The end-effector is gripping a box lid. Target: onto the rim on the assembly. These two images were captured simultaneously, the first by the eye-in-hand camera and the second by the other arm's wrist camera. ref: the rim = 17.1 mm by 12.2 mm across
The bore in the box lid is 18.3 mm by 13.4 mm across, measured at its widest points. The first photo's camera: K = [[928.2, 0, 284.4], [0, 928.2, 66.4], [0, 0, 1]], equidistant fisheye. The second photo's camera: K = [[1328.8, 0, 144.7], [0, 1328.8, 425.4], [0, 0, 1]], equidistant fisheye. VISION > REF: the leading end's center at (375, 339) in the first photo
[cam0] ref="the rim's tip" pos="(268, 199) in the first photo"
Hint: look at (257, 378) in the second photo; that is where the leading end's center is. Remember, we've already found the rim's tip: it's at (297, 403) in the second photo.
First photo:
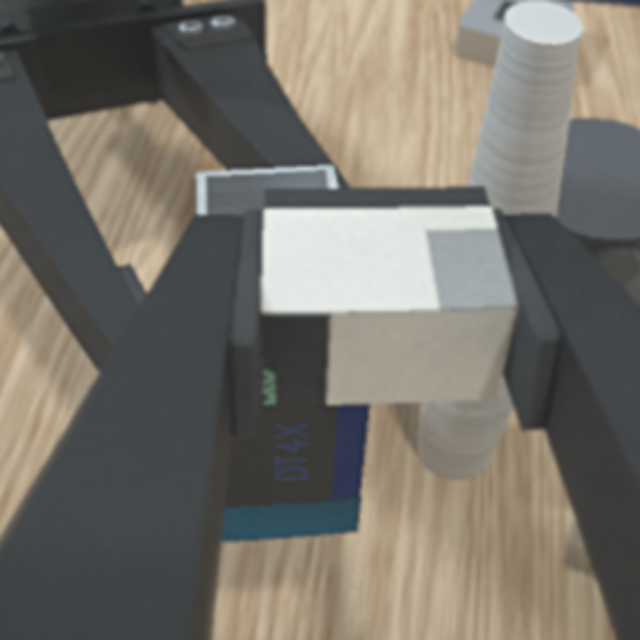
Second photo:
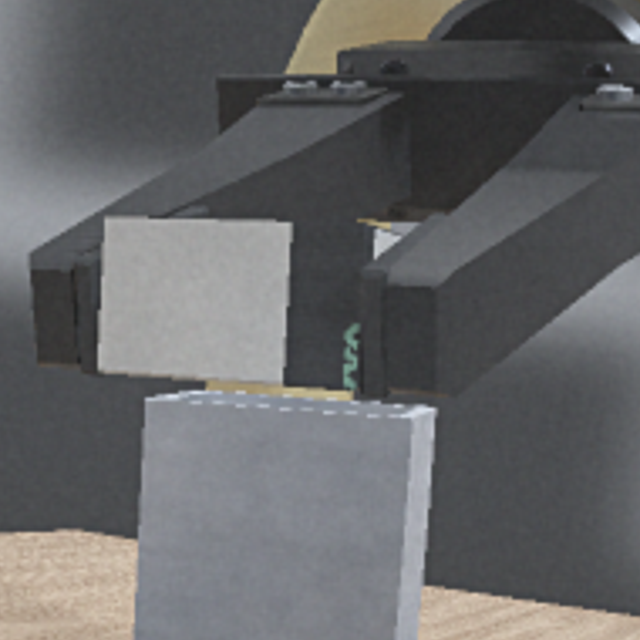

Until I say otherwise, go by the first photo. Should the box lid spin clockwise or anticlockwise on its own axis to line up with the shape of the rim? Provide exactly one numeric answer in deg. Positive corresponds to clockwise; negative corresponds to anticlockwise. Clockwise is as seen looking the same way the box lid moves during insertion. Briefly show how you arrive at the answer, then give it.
Across its leading end, its midline runs from (265, 340) to (482, 336)
Matched to the rim, that would run from (266, 348) to (480, 329)
So it's rolled about 5° clockwise
Answer: -5
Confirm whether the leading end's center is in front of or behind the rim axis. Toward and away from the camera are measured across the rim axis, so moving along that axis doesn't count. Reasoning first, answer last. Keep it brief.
The first photo: leading end at (375, 339), rim at (268, 199)
The second photo: leading end at (257, 378), rim at (297, 403)
Let g be the gap along the axis, d the offset away from the first photo's camera, and s the offset to the right in the first photo
s ≈ 12.1 mm
In the first photo it looks -14.5 mm out along the axis: 0.78 g + 0.63 d - 0.04 s = -14.5
In the second photo it looks 1.8 mm out along the axis: 1.0 g - 0.06 d + 0.02 s = 1.8
Solving: g = 0.2 mm, d = -22.5 mm
Answer: In front
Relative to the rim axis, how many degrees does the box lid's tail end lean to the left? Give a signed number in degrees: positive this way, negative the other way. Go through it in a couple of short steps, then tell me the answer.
Leading end at (375, 339)
10 mm back along its center line: (381, 268)
If it were straight, that would be at (381, 268)
The difference has a component of 0.0 px to the right
At about 10.59 px/mm, that's 0.0 / 10.59 = 0.0 mm
Its tail end leans asin(0.0 / 10) = 0° that way
Answer: 0
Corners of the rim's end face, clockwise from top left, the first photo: (196, 172), (333, 165), (346, 228), (198, 236)
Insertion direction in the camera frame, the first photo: [0.00, 0.86, 0.51]
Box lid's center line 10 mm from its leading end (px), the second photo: (263, 262)
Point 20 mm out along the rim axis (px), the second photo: (312, 103)
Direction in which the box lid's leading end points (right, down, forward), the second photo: [-0.05, 0.99, 0.09]
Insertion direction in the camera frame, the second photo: [-0.05, 0.99, 0.09]
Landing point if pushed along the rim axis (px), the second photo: (257, 380)
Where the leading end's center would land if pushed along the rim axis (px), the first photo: (375, 340)
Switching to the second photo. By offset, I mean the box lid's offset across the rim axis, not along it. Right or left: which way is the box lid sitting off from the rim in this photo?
left
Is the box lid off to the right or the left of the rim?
It's off to the left.
